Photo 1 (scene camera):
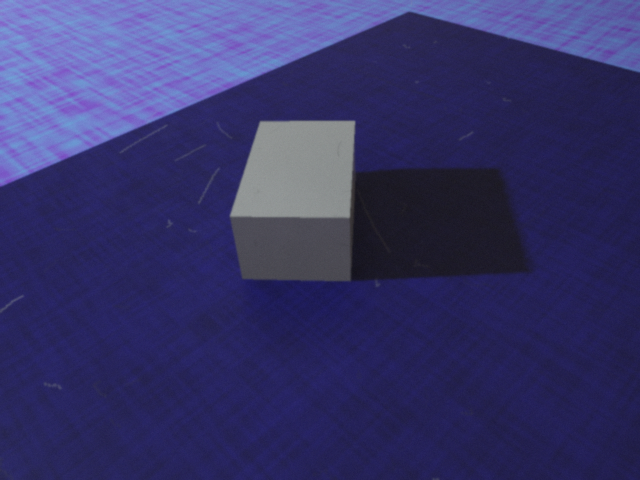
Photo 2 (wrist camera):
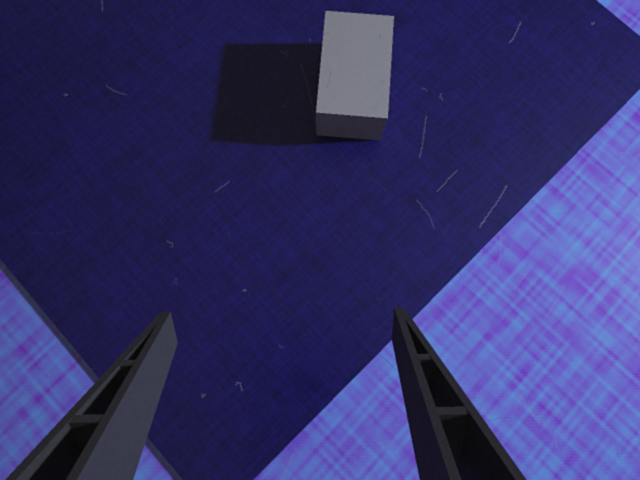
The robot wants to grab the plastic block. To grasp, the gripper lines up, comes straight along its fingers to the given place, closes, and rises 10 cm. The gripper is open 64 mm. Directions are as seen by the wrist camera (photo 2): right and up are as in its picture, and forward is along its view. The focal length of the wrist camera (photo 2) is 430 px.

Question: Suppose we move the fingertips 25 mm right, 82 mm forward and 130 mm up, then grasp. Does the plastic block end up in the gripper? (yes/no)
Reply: no

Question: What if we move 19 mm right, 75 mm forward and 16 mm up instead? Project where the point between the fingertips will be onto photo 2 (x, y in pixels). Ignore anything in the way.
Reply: [338, 258]

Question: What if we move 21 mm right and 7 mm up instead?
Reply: [354, 300]

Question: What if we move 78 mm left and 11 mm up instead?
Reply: [16, 288]

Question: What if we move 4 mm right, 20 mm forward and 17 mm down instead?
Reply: [300, 364]
